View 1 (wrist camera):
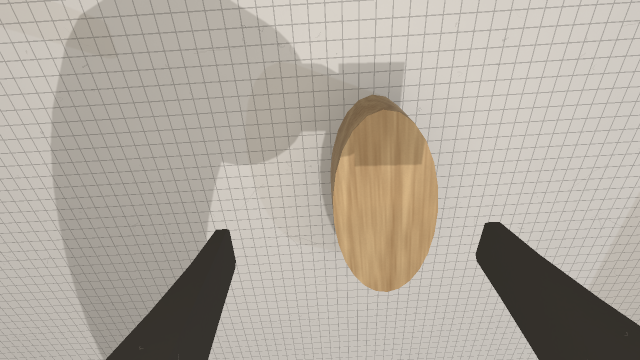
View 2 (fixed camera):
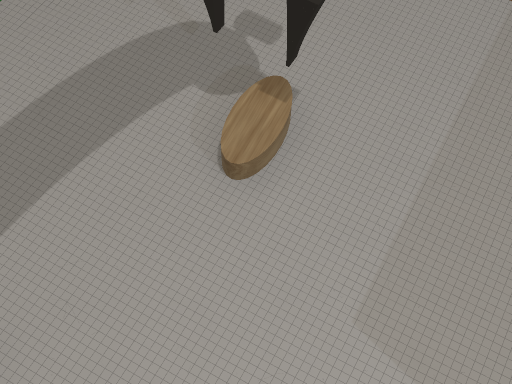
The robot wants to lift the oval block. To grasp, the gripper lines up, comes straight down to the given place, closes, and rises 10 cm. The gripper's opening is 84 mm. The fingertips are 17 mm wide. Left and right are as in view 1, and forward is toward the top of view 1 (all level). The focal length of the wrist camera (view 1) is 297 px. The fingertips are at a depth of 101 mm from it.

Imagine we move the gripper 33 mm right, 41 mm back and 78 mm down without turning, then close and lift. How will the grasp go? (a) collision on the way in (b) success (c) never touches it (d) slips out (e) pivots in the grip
b

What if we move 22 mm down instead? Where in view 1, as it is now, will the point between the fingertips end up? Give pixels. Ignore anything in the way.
(349, 205)

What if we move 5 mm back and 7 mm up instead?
(358, 269)
